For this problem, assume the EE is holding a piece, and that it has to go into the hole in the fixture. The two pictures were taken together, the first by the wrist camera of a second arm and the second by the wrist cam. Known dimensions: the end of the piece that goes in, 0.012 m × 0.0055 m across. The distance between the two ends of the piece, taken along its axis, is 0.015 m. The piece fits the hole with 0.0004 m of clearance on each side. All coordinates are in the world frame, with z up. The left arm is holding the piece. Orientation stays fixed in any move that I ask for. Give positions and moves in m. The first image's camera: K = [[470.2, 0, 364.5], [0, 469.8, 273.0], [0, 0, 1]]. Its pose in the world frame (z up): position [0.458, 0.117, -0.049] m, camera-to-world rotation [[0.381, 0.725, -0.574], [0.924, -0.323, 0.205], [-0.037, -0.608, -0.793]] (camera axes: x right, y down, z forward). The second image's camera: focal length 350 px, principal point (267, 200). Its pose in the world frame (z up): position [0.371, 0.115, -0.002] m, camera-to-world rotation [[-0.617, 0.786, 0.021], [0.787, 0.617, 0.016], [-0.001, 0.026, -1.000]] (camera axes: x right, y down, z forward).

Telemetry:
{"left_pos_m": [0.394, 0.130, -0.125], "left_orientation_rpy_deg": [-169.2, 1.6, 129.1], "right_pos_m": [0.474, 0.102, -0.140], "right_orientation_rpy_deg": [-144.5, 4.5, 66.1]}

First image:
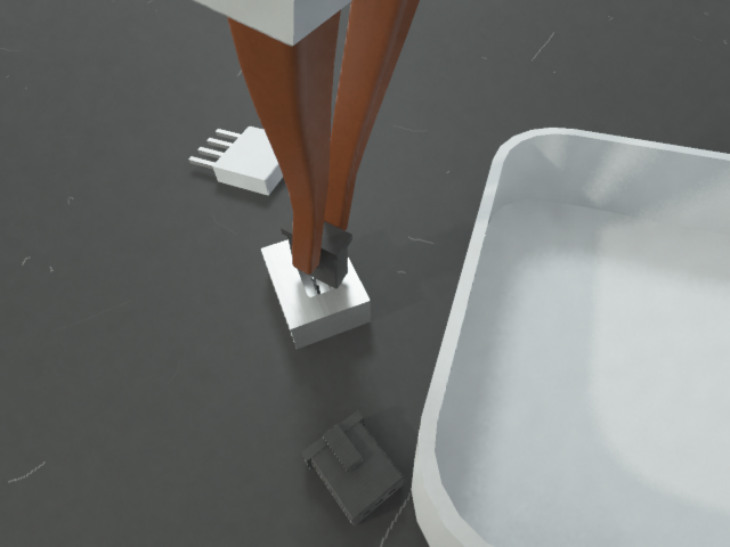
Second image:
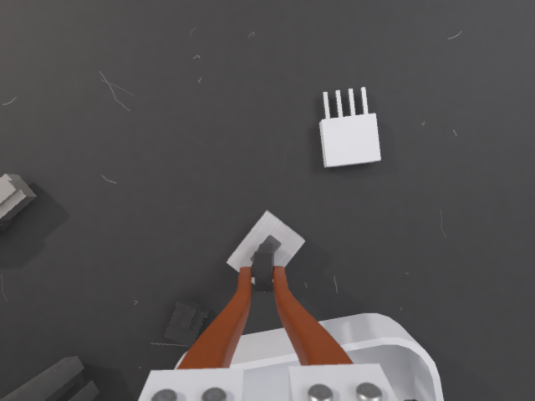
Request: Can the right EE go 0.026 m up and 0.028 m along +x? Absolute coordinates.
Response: [0.502, 0.102, -0.114]
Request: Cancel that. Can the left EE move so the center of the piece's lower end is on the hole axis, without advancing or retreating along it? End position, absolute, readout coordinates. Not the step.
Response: [0.392, 0.128, -0.125]
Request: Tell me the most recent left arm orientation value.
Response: [-169.2, 1.6, 129.1]
